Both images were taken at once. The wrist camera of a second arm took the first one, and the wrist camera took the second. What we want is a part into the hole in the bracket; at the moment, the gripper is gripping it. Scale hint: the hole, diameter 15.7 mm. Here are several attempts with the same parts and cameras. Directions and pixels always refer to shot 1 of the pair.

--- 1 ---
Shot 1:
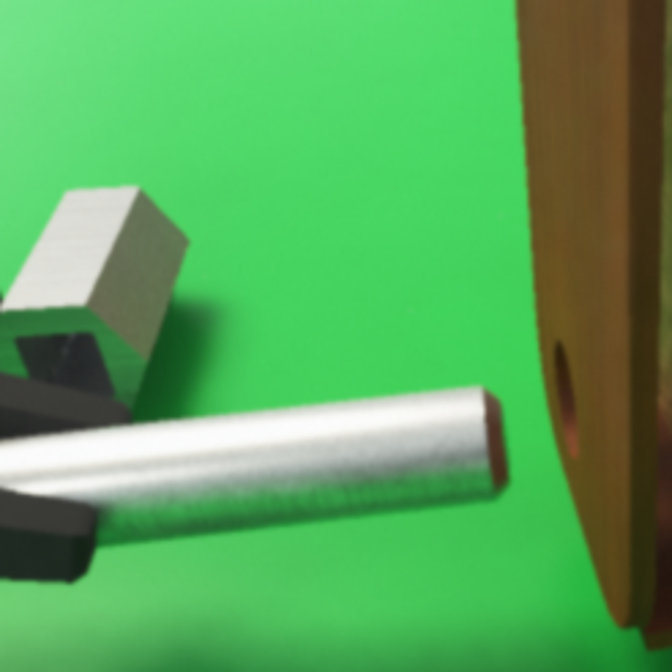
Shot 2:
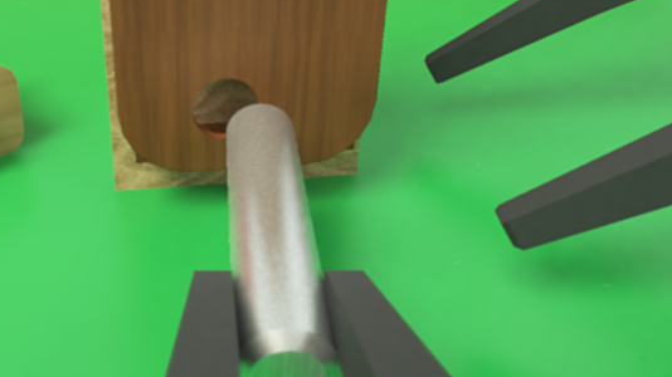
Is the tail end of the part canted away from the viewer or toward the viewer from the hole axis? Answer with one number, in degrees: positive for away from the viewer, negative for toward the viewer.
7
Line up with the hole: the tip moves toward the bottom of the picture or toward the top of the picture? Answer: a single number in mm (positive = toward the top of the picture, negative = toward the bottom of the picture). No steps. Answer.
4.3
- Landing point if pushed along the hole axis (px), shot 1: (575, 432)

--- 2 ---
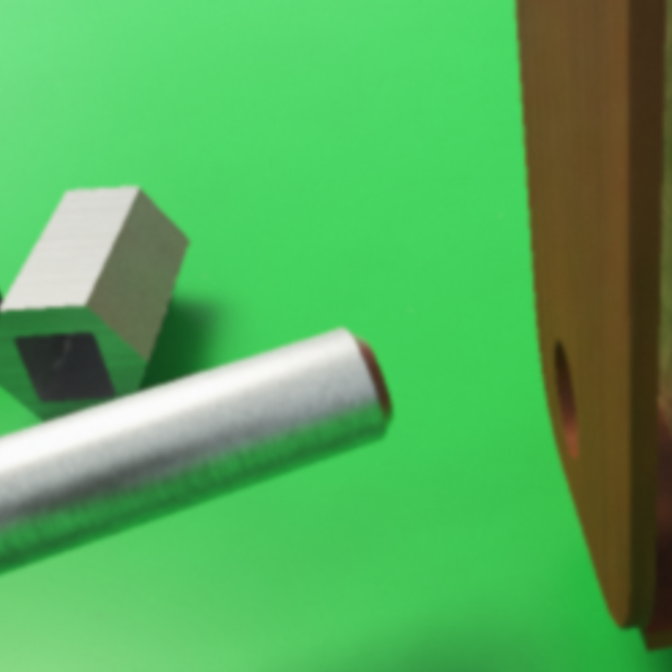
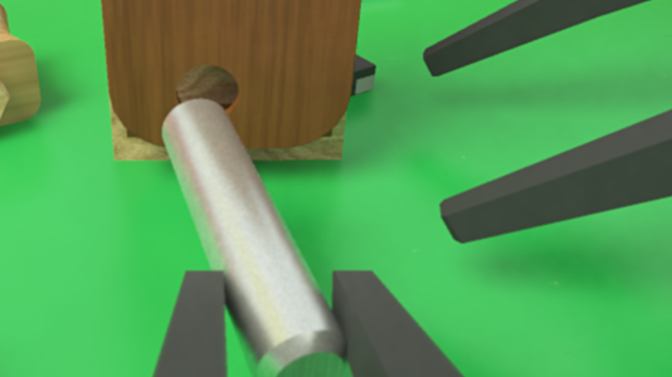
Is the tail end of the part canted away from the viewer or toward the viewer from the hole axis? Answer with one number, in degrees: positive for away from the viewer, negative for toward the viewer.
-11
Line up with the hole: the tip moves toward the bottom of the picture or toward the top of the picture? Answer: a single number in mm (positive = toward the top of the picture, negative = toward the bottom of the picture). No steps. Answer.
-5.8
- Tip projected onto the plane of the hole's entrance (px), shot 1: (560, 355)

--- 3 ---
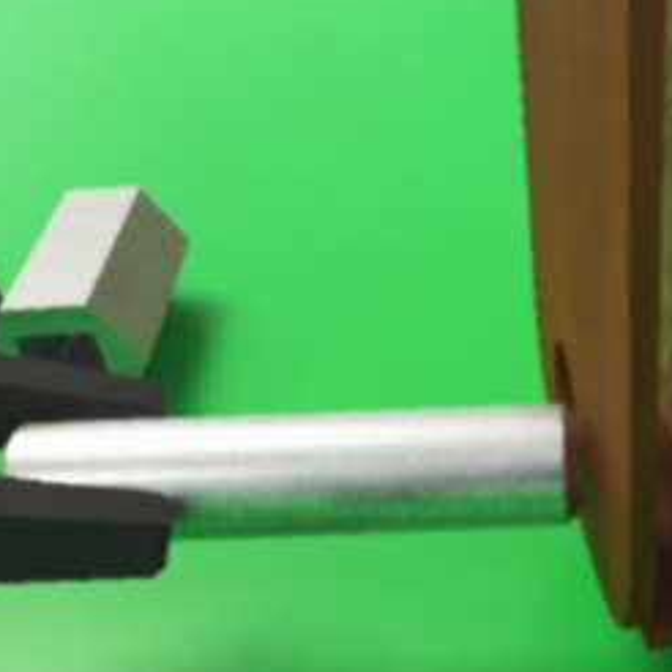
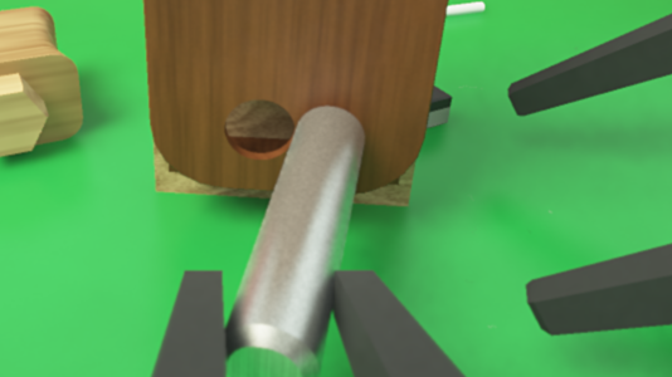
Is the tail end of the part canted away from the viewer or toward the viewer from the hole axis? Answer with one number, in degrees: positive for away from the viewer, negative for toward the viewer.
9
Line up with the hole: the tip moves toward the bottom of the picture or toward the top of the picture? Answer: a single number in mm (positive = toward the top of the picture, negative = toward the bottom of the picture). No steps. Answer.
8.3
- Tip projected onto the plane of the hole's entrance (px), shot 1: (590, 463)
